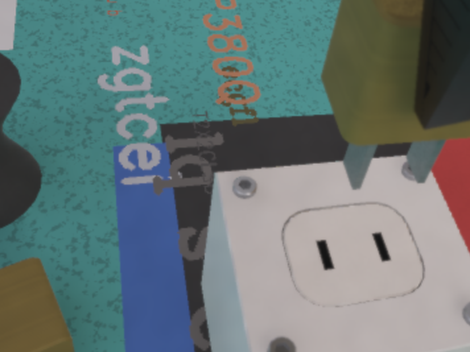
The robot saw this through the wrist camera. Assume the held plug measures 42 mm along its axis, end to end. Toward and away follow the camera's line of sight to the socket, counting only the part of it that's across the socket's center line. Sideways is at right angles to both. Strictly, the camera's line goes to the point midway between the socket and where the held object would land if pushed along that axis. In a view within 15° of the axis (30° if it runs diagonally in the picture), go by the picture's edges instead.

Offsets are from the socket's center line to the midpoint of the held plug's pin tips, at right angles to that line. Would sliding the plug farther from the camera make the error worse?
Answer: Yes

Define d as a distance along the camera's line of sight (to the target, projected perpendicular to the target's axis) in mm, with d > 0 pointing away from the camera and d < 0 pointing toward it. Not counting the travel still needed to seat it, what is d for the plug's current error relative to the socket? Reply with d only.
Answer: 0.9

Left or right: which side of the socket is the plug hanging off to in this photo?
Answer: left

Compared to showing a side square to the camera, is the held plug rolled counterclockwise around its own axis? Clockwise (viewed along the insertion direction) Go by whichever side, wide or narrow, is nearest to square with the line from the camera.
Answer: yes

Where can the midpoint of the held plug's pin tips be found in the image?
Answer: (383, 173)

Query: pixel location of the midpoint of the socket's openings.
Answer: (353, 250)

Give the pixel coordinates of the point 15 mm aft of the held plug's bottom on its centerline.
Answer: (406, 118)

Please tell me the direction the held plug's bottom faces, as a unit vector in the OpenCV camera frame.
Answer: [-0.21, 0.68, 0.70]

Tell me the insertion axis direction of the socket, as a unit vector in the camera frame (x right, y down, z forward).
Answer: [-0.21, 0.68, 0.70]

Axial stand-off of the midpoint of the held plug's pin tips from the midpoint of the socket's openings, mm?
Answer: 24.8 mm

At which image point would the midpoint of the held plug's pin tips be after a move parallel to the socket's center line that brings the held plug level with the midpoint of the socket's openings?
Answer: (352, 246)

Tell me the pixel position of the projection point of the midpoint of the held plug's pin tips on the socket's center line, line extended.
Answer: (384, 178)
